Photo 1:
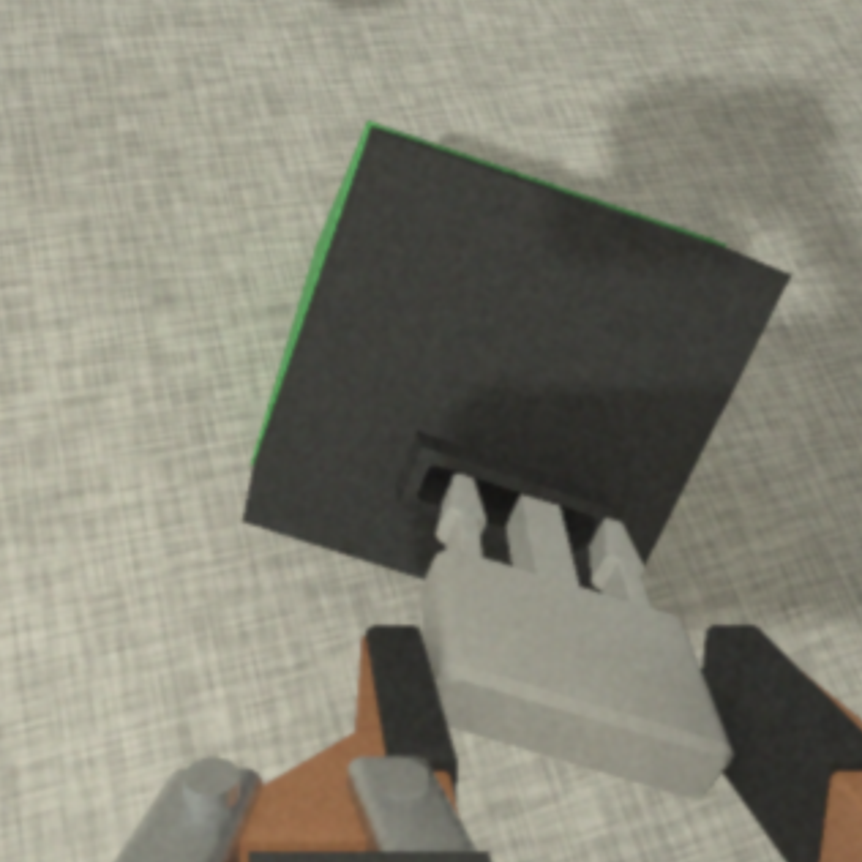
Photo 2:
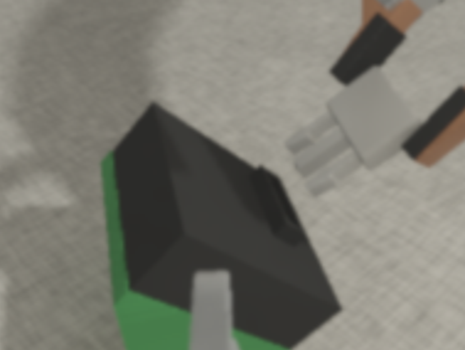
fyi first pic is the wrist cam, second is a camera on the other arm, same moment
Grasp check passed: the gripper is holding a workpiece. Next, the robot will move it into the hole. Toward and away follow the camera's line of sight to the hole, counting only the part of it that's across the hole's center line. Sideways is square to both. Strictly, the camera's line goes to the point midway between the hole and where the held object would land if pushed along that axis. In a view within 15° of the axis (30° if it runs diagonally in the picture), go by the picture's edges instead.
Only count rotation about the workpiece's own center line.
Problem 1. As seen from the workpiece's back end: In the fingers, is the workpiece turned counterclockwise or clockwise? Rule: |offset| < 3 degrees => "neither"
clockwise
